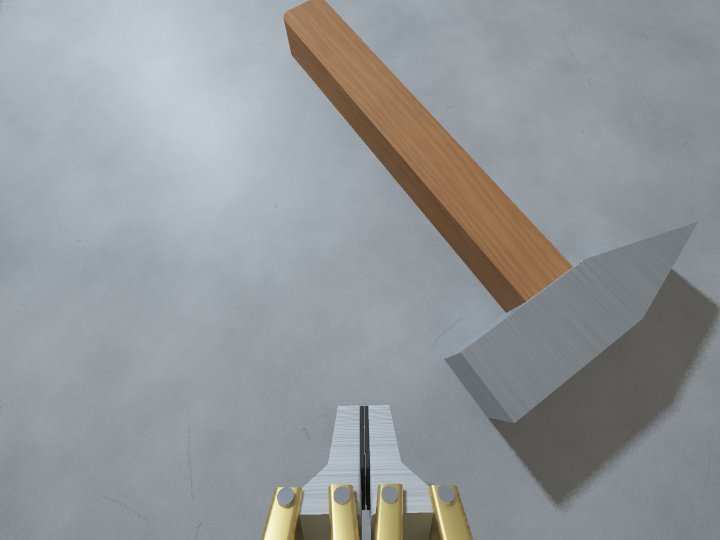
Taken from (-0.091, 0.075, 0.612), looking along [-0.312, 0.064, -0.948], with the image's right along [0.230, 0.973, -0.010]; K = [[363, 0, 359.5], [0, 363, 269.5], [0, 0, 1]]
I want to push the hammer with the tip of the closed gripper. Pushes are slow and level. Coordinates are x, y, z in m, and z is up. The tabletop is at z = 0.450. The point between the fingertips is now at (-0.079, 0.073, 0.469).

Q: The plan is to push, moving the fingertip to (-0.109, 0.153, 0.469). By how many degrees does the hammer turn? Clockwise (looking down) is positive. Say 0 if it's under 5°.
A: 0
